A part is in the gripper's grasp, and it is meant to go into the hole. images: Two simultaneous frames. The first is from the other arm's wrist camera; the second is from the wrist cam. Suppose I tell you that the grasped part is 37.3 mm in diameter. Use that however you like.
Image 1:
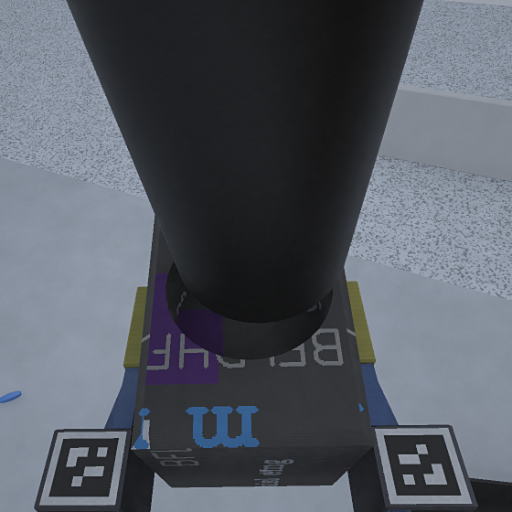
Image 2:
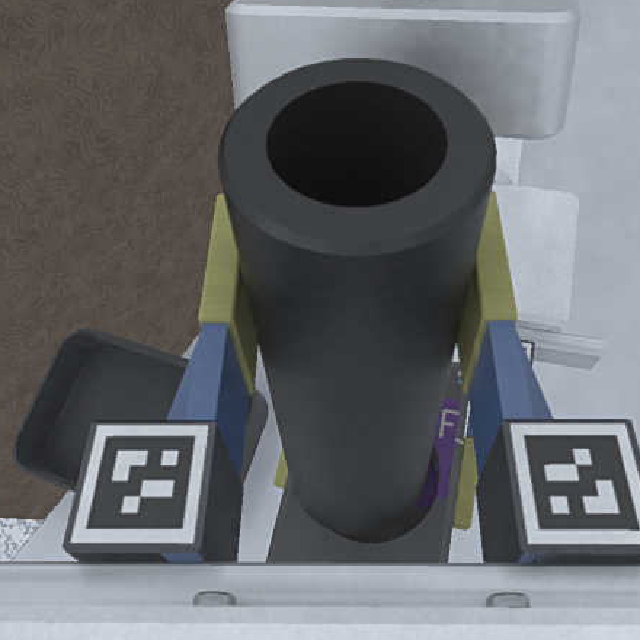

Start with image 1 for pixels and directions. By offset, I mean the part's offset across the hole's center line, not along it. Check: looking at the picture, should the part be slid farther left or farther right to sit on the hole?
Farther left
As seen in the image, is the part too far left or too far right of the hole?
Too far right
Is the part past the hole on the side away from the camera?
Yes
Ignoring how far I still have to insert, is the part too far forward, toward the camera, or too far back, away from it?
It's too far back.
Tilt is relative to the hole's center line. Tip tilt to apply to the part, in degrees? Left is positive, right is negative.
+3°
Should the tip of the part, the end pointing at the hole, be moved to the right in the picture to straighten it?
No
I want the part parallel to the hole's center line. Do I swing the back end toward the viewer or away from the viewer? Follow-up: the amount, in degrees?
away, 7°
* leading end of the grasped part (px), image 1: (259, 244)
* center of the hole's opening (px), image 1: (248, 284)
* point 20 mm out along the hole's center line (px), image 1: (247, 226)
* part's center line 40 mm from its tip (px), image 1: (250, 76)
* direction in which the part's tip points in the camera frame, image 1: [0.10, 0.37, 0.92]
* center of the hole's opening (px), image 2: (370, 469)
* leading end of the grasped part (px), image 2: (357, 465)
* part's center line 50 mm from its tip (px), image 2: (356, 381)
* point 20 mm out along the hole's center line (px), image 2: (365, 450)
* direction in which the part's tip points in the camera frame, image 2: [0.03, 0.60, 0.80]
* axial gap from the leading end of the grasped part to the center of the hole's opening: 11.6 mm
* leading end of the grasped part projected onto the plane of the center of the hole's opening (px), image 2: (360, 475)
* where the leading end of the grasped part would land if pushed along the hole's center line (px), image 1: (258, 275)
